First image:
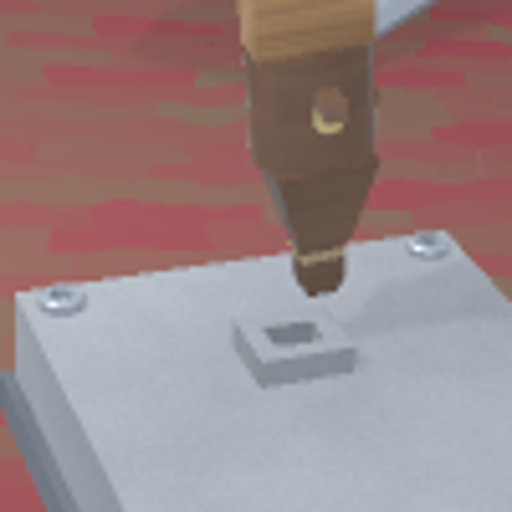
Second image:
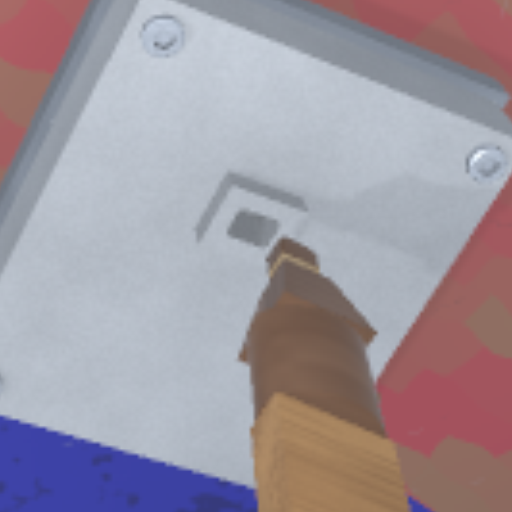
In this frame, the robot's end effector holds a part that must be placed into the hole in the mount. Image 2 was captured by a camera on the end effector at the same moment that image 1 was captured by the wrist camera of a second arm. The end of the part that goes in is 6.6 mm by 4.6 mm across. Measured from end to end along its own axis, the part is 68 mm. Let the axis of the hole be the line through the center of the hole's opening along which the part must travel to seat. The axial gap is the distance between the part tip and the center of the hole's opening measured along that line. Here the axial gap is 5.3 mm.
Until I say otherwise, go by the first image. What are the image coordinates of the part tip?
(319, 288)
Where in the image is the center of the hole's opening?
(294, 333)
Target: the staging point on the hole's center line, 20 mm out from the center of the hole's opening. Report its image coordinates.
(301, 205)
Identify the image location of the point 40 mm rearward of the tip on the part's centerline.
(308, 30)
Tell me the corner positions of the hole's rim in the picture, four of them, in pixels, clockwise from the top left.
(262, 327), (311, 319), (326, 338), (276, 347)
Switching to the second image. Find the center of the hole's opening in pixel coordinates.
(253, 229)
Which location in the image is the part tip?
(289, 248)
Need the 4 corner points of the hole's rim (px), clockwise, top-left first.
(240, 207), (282, 222), (266, 250), (225, 235)
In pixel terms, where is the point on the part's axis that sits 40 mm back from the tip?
(323, 445)
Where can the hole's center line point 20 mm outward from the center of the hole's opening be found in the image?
(279, 312)
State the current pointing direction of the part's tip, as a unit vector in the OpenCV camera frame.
[0.01, -0.36, 0.93]
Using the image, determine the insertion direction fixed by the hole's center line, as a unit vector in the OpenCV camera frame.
[-0.10, -0.37, 0.92]
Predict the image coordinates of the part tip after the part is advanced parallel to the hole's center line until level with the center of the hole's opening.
(282, 227)
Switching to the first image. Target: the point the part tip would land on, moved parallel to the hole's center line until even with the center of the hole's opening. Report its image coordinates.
(317, 321)
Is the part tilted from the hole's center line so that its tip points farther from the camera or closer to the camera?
farther
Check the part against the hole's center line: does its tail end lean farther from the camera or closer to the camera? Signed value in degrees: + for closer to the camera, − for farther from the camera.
+4
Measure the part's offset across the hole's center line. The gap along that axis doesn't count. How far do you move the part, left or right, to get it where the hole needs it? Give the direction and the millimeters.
3.1 mm left
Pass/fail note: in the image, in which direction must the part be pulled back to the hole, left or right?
Left
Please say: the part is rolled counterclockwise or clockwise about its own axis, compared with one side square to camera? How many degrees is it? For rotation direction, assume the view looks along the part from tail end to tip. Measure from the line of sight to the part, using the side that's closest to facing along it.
Hard to tell from this view: somewhere between 3° counterclockwise and 52° counterclockwise. A closer look or another angle would help.
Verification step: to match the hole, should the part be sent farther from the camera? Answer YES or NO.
NO
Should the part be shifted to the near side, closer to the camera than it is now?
Yes
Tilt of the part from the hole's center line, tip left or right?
right
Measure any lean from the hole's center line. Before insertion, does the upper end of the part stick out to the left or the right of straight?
left
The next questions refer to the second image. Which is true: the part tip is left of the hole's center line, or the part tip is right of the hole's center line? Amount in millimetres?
right, 4.4 mm
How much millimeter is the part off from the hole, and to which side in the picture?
4.4 mm to the right
